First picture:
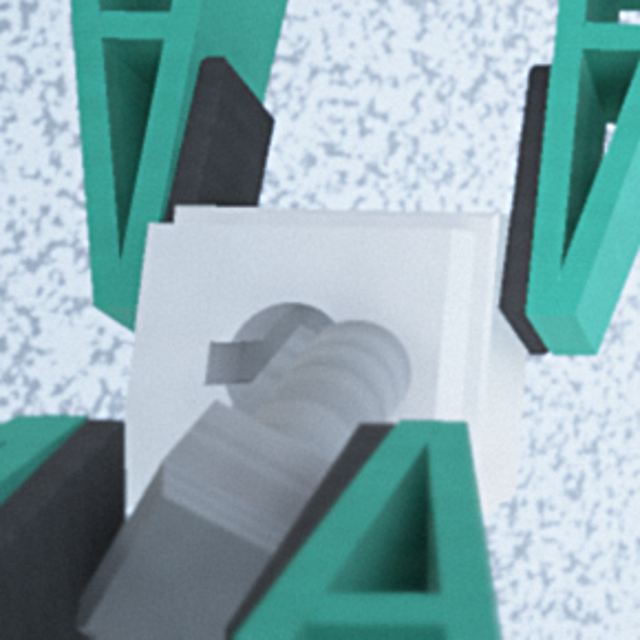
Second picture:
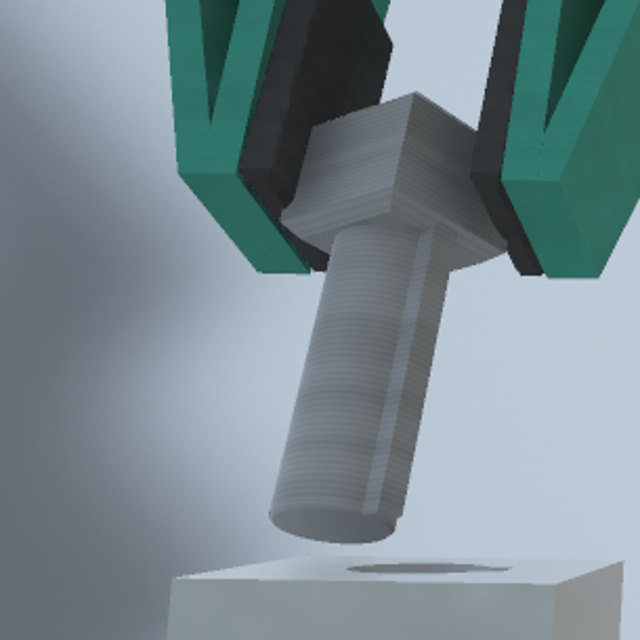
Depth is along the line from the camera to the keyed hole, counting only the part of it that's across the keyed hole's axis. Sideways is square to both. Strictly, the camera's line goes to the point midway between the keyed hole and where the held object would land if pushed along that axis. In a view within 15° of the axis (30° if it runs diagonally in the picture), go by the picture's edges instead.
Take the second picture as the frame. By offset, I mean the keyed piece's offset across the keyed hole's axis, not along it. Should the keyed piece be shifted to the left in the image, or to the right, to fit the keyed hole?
It should be shifted to the right.
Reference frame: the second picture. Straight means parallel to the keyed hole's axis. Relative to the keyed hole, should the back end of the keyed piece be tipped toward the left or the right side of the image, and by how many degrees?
Toward the left side, 7 degrees
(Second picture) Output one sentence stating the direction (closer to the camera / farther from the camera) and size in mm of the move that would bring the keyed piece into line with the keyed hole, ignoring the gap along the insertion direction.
Move it 1.9 mm closer to the camera.
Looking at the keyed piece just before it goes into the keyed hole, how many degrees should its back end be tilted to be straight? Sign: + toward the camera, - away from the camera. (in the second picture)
+20°
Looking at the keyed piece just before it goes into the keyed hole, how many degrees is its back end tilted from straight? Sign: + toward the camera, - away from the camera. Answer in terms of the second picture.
-20°
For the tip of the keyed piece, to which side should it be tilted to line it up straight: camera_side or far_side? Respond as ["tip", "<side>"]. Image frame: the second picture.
["tip", "far_side"]
